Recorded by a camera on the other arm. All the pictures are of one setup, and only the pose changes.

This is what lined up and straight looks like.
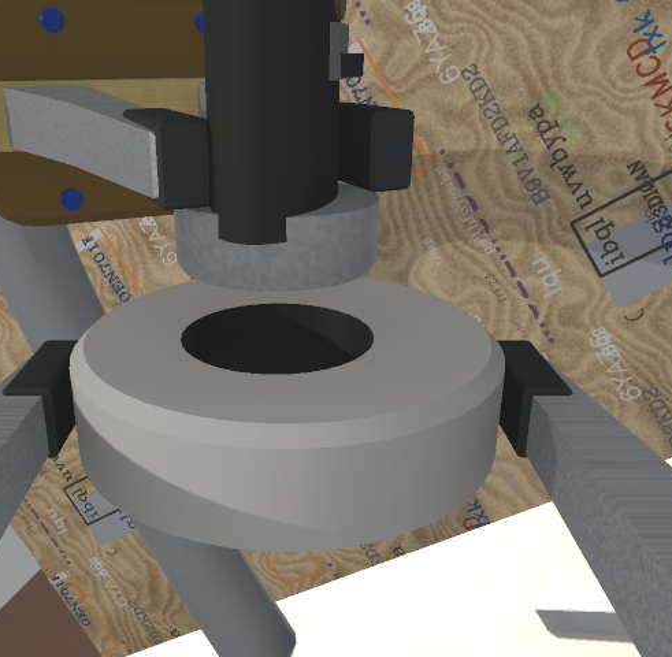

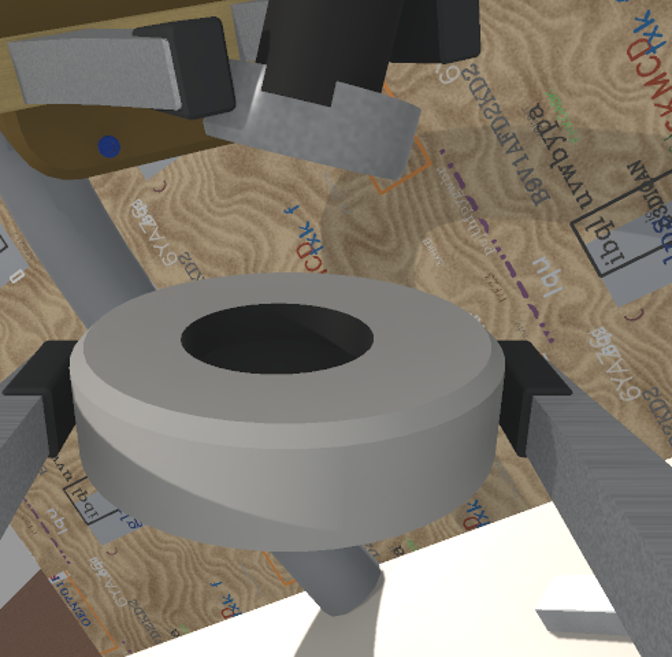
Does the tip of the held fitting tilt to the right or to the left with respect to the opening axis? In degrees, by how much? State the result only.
13° left
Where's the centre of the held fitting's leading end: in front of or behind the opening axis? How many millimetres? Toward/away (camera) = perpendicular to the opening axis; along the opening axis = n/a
1.6 mm behind
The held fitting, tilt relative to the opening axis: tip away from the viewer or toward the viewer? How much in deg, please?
6° toward
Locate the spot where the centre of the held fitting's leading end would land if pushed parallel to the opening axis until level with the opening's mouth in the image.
[301, 330]

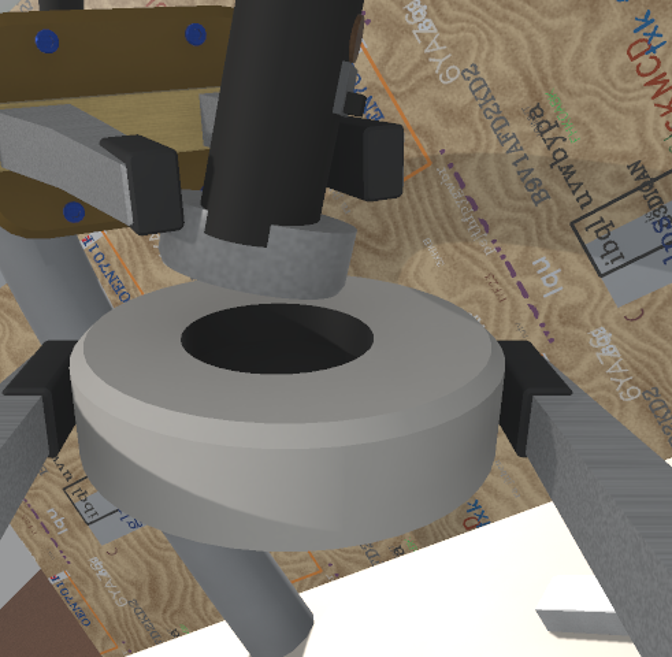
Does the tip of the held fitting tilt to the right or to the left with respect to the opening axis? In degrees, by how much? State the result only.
12° left
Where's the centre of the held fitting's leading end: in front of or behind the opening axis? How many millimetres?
4.8 mm behind
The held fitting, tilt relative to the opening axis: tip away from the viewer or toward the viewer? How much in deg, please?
5° toward
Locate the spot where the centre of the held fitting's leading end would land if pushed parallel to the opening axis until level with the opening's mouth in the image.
[252, 323]

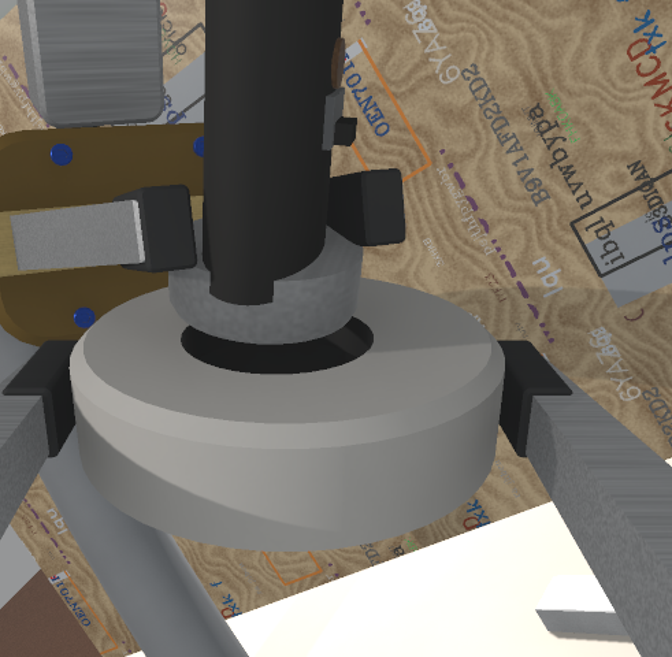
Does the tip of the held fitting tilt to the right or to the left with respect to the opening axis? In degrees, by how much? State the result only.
3° left
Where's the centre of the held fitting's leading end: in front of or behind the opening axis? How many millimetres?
3.8 mm behind
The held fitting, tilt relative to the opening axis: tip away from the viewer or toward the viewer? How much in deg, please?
6° away
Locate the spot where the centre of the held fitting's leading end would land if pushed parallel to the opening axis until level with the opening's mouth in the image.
[264, 325]

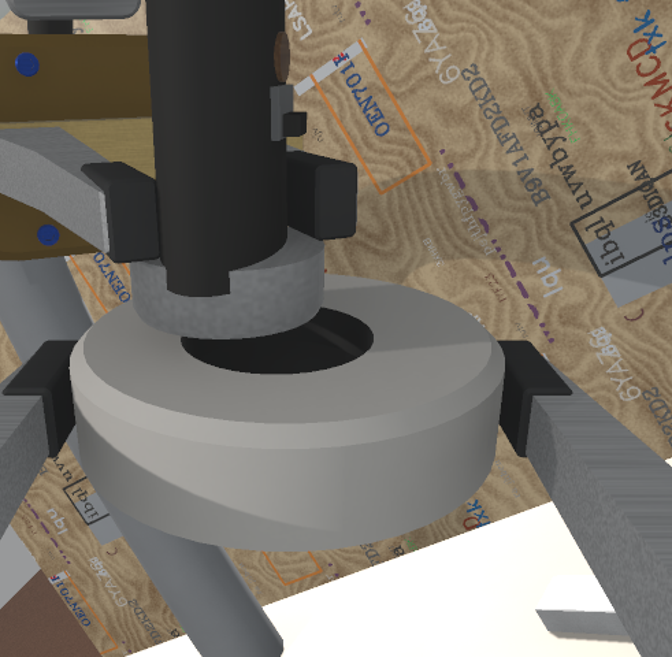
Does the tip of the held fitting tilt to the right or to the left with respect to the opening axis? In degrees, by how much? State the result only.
0°
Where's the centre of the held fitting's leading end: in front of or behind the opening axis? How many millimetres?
3.0 mm behind
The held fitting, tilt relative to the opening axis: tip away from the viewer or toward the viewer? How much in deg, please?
0°
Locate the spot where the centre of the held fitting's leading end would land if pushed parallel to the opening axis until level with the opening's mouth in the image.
[229, 328]

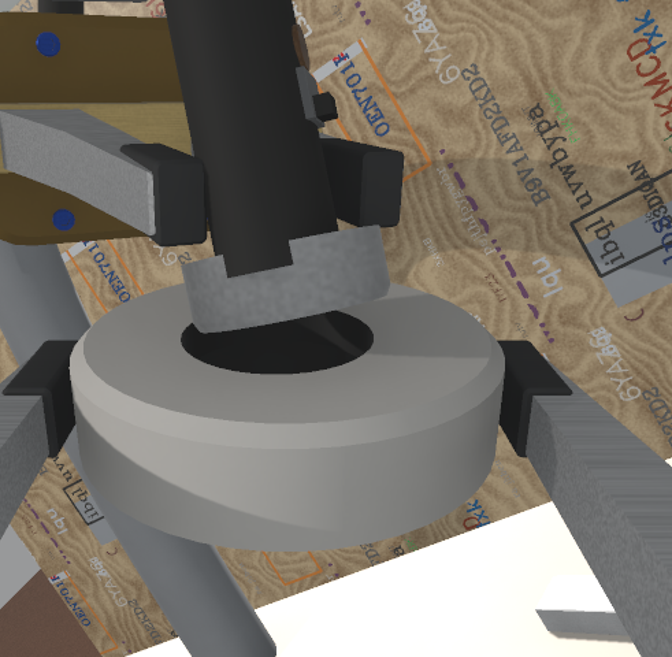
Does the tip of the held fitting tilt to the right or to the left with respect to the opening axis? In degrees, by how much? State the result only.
11° right
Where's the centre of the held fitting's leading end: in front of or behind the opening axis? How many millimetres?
3.4 mm in front
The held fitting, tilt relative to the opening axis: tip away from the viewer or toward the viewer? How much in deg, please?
16° toward
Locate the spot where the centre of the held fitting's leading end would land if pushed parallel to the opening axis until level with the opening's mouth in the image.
[293, 342]

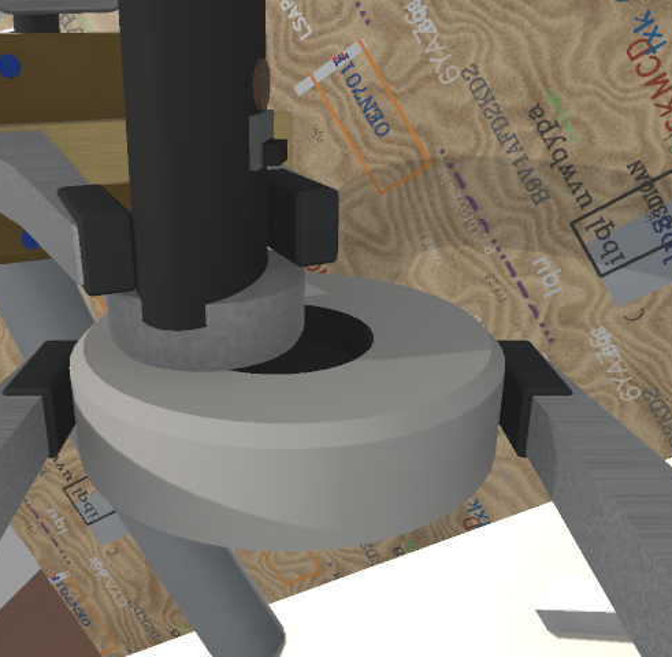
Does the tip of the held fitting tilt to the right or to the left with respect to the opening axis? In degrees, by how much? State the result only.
1° left
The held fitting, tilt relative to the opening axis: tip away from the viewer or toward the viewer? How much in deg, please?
1° away
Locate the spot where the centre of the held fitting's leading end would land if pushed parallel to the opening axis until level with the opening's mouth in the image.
[208, 335]

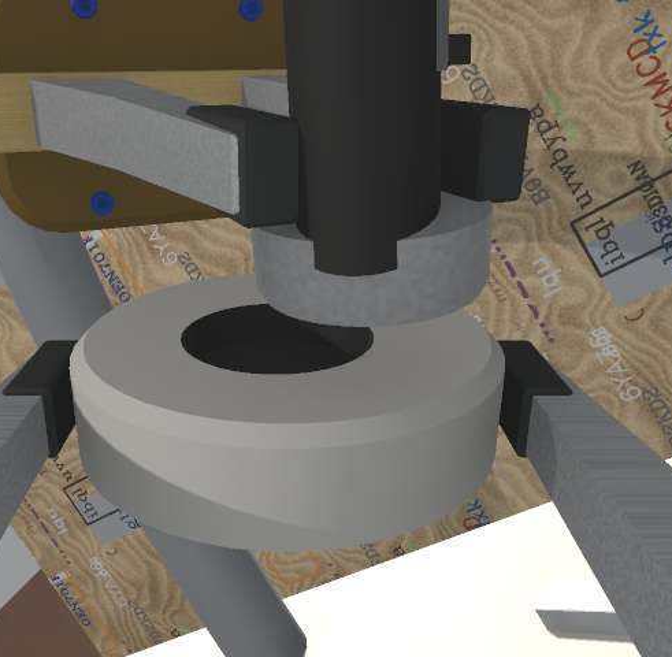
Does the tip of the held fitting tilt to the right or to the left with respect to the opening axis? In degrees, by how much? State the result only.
4° right
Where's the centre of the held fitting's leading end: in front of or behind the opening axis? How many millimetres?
14.0 mm in front
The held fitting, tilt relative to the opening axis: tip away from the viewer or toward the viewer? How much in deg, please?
3° away
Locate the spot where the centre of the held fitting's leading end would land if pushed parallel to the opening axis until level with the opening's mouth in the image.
[367, 375]
